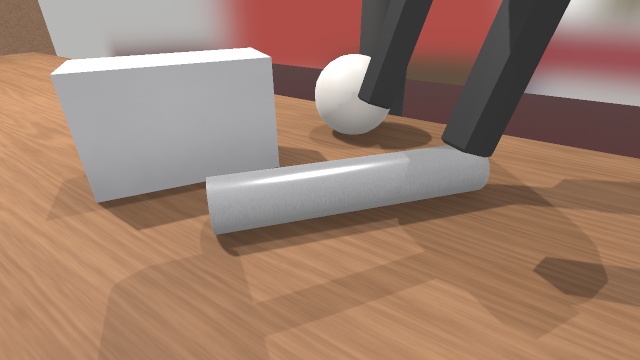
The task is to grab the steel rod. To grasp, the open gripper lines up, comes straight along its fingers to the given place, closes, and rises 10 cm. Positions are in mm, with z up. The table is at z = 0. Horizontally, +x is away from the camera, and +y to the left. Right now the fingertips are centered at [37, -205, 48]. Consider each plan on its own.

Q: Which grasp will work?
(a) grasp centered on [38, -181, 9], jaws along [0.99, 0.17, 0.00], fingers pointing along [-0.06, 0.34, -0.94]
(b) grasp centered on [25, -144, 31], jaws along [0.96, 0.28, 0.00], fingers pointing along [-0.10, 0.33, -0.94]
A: (a)
